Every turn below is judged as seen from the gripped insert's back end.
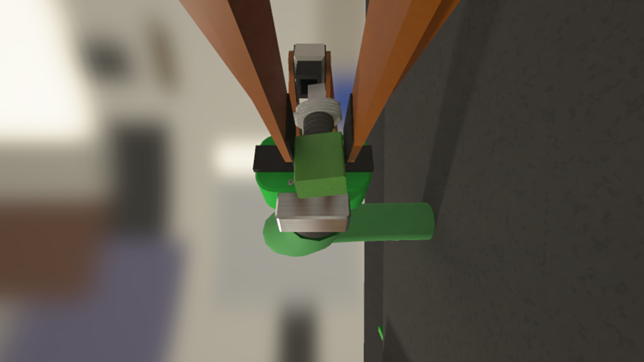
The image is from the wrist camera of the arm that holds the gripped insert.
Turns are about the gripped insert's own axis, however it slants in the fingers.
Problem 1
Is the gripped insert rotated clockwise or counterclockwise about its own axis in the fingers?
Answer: counterclockwise
